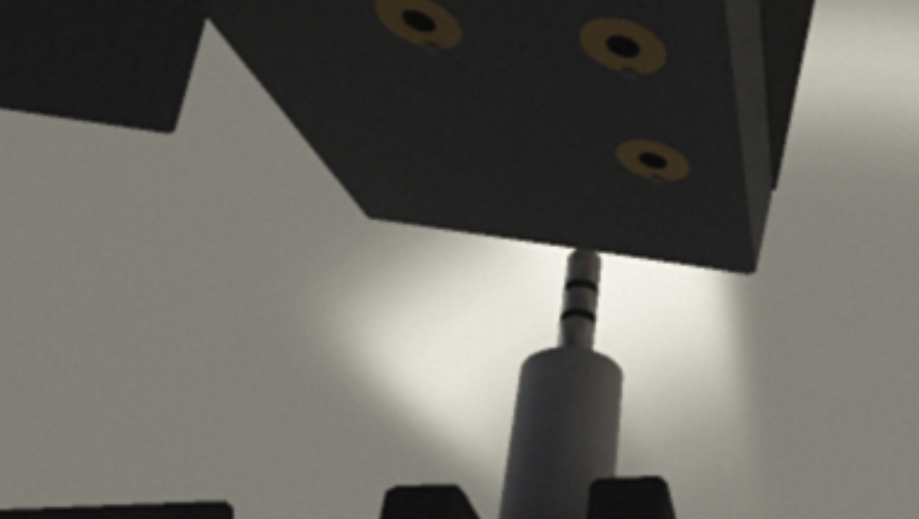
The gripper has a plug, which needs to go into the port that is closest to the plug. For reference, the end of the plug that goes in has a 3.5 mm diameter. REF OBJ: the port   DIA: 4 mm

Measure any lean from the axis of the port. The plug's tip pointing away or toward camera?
away
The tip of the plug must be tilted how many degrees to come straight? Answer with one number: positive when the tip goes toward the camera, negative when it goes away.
+15°
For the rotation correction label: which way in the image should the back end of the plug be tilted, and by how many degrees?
Left, 8°
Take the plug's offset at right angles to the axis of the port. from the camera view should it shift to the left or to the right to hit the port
to the left
